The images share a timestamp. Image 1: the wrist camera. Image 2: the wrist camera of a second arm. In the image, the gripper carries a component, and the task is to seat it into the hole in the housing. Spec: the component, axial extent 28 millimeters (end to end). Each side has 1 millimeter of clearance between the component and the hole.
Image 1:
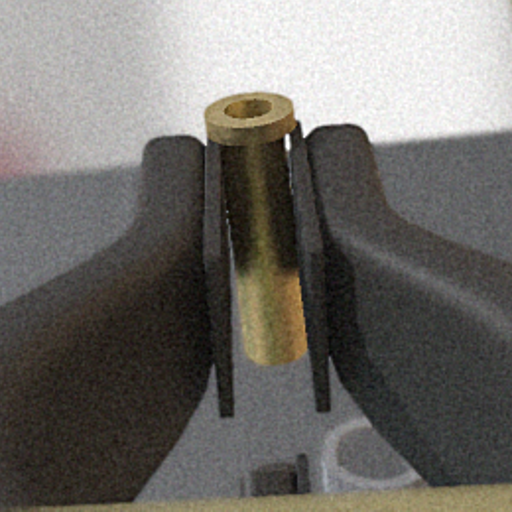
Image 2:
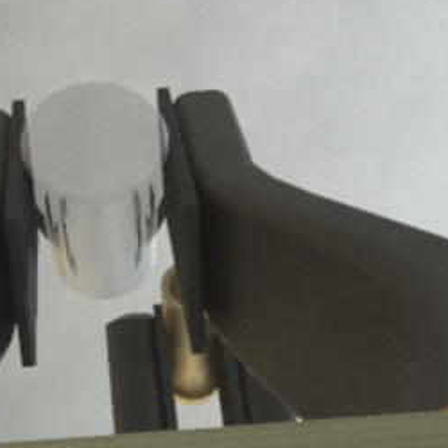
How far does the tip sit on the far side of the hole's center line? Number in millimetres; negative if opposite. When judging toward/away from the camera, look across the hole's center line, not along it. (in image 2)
2
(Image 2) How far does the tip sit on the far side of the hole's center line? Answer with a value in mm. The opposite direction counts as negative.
2
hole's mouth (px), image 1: [376, 451]
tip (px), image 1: [276, 347]
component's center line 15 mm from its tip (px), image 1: [261, 225]
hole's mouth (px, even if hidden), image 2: [104, 252]
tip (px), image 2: [187, 285]
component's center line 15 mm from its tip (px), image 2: [190, 335]
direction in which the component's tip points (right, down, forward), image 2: [-0.13, -0.65, -0.75]
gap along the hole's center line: 13 mm
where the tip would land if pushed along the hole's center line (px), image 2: [189, 234]
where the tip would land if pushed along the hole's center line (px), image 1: [283, 448]
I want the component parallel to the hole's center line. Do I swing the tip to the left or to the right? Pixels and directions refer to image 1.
left
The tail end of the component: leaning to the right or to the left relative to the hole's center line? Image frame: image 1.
left
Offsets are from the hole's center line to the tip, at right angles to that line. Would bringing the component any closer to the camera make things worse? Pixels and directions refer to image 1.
No
